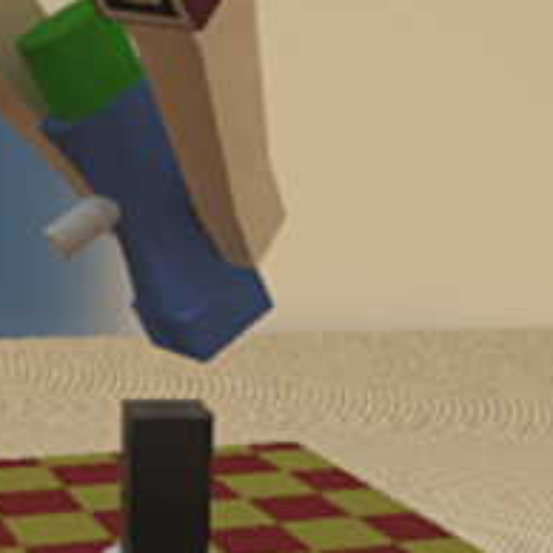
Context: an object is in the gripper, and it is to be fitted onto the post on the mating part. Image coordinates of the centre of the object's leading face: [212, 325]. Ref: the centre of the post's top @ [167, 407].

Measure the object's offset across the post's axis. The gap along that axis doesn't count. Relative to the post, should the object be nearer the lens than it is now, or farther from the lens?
Nearer

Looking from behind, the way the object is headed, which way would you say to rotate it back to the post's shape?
Clockwise.

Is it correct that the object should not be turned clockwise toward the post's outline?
No

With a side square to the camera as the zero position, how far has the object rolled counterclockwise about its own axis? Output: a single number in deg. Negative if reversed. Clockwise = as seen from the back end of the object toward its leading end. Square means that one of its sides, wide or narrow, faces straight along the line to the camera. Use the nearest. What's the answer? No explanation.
26

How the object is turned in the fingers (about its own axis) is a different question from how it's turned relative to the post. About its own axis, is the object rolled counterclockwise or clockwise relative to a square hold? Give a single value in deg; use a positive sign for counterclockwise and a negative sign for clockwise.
-15

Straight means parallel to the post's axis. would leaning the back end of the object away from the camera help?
yes

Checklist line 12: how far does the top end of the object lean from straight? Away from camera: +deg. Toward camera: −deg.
-22°
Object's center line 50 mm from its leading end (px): [94, 84]
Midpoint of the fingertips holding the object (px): [195, 225]
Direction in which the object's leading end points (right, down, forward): [0.37, 0.71, 0.61]
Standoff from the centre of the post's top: 10.5 mm
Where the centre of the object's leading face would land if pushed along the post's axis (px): [210, 379]
